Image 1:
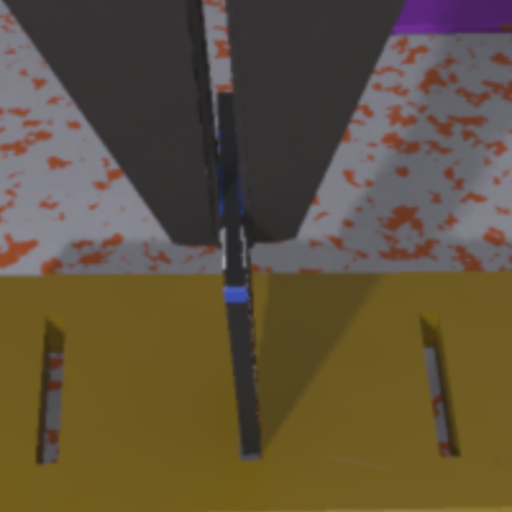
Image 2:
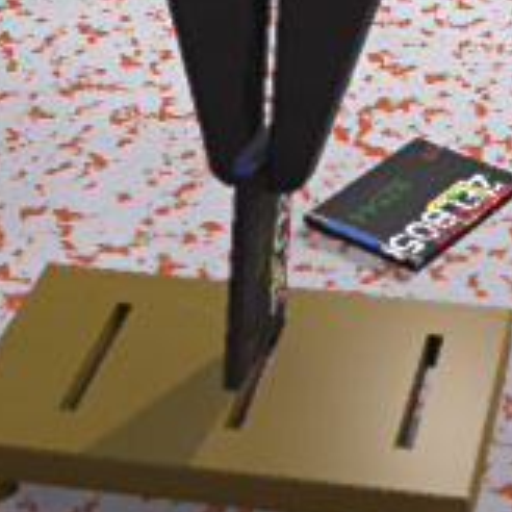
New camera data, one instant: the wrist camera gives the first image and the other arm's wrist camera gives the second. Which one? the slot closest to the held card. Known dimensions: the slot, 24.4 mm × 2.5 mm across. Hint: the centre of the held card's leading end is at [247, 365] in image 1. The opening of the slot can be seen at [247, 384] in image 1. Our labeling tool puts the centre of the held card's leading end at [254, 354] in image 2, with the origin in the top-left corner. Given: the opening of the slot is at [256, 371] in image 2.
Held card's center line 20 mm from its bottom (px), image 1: [237, 261]
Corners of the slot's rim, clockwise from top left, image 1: [234, 314], [254, 314], [262, 459], [240, 460]
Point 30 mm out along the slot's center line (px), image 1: [246, 172]
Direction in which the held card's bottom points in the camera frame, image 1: [-0.02, 0.39, 0.92]
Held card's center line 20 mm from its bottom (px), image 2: [263, 217]
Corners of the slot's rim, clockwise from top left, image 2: [270, 317], [287, 319], [240, 430], [222, 428]
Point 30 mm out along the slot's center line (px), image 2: [241, 187]
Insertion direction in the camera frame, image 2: [0.01, 0.86, 0.50]
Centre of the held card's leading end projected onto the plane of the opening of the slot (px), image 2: [256, 371]
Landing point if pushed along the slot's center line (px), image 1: [247, 384]

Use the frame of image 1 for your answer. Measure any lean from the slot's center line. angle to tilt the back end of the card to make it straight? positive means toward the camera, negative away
-13.8°

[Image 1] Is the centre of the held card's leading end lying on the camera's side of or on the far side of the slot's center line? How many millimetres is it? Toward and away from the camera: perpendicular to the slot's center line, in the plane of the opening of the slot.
0 mm

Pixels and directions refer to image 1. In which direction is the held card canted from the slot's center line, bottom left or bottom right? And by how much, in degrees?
2.9 deg right

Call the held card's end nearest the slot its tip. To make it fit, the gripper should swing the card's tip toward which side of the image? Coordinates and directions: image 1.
Left
